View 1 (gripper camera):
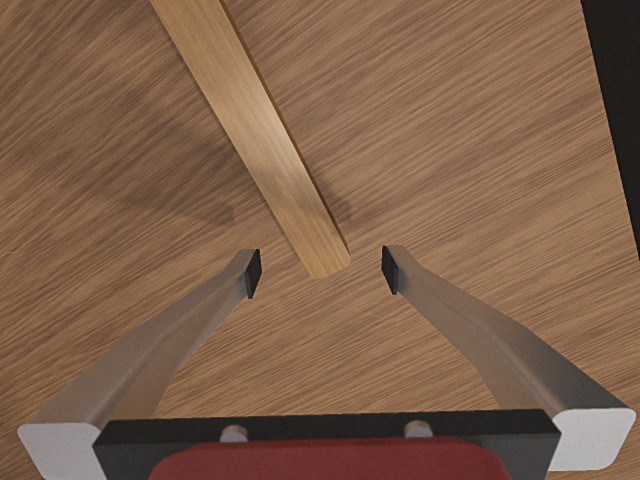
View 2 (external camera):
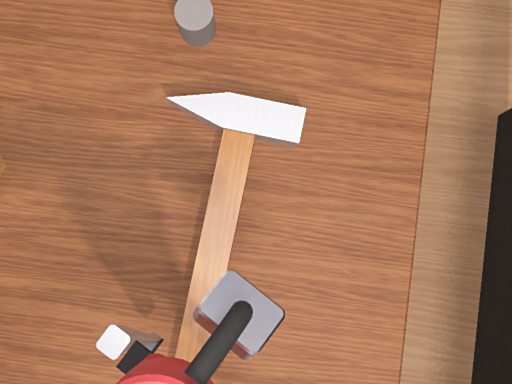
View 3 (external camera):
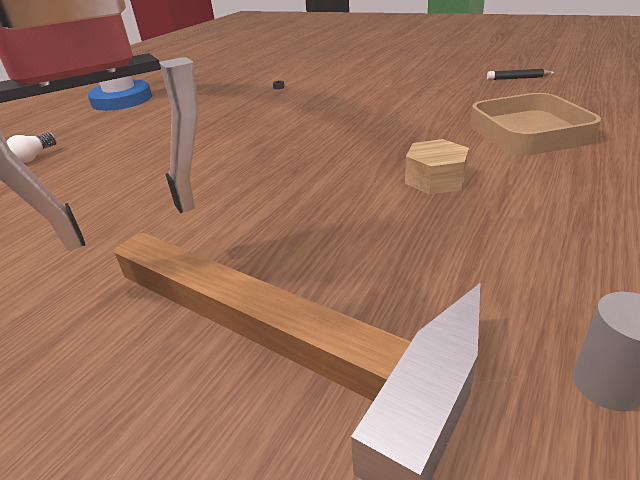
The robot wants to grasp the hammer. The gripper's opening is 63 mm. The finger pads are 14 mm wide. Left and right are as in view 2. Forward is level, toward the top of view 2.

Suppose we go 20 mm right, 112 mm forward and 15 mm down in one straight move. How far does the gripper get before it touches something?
All the way
